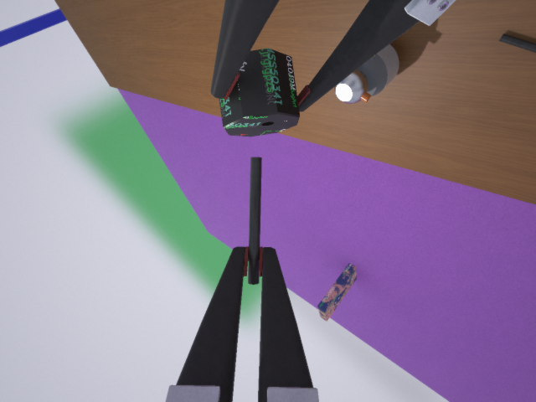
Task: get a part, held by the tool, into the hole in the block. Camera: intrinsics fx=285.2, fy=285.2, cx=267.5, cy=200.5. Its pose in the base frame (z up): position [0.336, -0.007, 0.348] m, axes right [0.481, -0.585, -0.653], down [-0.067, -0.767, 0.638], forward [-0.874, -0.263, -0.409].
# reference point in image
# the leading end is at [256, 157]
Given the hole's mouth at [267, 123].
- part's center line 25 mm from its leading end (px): [255, 202]
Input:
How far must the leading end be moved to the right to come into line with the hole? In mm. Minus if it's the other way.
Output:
+9.1
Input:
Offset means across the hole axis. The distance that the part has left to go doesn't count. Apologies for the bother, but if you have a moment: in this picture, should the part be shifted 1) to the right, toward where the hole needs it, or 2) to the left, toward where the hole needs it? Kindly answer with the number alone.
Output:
1
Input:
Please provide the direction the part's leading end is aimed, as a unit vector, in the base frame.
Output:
[0.10, 0.76, -0.64]
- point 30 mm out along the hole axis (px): [275, 177]
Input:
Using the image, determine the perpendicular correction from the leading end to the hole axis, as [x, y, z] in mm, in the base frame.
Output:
[3.8, -4.5, -7.0]
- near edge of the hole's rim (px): [267, 122]
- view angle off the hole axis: 75°
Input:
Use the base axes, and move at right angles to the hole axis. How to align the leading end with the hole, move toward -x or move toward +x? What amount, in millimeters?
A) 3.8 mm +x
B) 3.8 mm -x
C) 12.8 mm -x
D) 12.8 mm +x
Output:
A
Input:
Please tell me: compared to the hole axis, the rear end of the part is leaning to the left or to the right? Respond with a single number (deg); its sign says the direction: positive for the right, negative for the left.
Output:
-9
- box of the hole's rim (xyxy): [261, 121, 274, 125]
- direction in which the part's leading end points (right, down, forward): [0.02, -1.00, -0.02]
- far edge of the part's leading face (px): [256, 158]
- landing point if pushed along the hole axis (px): [251, 125]
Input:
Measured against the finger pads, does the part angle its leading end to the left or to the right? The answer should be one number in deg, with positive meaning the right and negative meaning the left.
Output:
0
